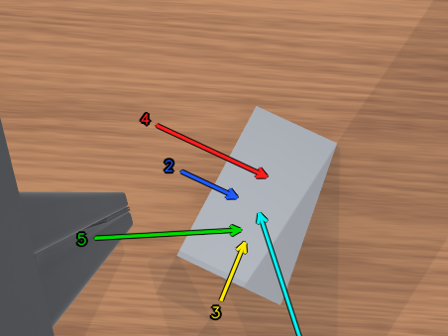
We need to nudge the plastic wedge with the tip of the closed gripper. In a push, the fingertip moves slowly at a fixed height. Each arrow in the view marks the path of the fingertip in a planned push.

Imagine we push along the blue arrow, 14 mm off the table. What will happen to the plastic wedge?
It slides along with almost no turn.
